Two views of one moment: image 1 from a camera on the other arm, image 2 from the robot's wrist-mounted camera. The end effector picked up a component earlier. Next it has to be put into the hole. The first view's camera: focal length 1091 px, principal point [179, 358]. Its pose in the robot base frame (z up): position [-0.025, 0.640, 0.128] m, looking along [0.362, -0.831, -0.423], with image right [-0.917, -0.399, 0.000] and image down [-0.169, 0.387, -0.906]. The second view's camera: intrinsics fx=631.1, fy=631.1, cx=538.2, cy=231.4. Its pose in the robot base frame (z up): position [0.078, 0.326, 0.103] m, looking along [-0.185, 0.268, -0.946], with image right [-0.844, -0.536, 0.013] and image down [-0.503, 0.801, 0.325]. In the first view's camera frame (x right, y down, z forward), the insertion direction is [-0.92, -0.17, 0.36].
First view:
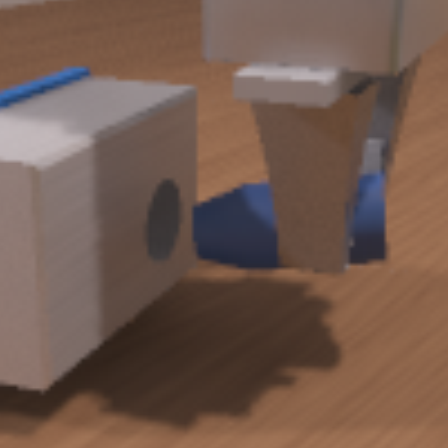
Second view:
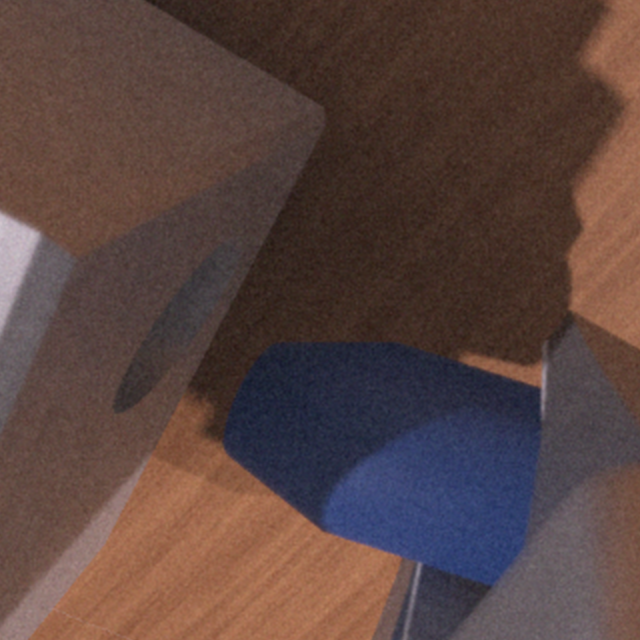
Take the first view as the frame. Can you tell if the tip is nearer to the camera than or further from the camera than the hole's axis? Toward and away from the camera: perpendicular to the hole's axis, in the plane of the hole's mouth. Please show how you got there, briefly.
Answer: The first view: tip at [196, 231], hole at [164, 222]
The second view: tip at [257, 398], hole at [184, 321]
Let g be the gap along the axis, d the offset away from the first view's camera, and s the offset downward in the first view
s ≈ 1.4 mm
In the first view it looks 8.9 mm out along the axis: 0.92 g + 0.39 d = 8.9
In the second view it looks 4.2 mm across the axis (down is positive): -0.95 d - 0.3 s = 4.2
Solving: g = 11.7 mm, d = -4.9 mm
Answer: nearer
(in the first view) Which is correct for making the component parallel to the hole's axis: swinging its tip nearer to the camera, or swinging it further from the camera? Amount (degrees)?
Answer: 13 deg further
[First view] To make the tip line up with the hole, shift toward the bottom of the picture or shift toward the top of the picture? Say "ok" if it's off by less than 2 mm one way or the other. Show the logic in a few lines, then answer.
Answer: Tip at [196, 231], hole at [164, 222]
Gap along the axis ≈ 11.8 mm
Pushed straight in, it lands at [156, 226]
Its miss has a component of 5.2 px toward the bottom of the picture
Scale that way ≈ 3.68 px/mm
Offset = 5.2 / 3.68 = 1.4 mm
Answer: ok
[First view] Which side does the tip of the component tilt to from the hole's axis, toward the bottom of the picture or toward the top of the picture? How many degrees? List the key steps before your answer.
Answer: Tip at [196, 231]
30 mm back along its center line: [309, 223]
If it were straight, that would be at [303, 246]
The difference has a component of 24.1 px toward the top of the picture
At about 3.87 px/mm, that's 24.1 / 3.87 = 6.2 mm
Its tail end leans asin(6.2 / 30) = 12° that way, so its tip points toward the bottom of the picture
Answer: 12 deg down
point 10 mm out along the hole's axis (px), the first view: [197, 226]
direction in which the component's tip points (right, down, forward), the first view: [-0.98, 0.06, 0.17]
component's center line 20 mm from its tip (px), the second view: [410, 447]
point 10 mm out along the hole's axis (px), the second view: [261, 360]
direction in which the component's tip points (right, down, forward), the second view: [-0.95, -0.30, 0.01]
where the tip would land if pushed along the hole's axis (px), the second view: [167, 353]
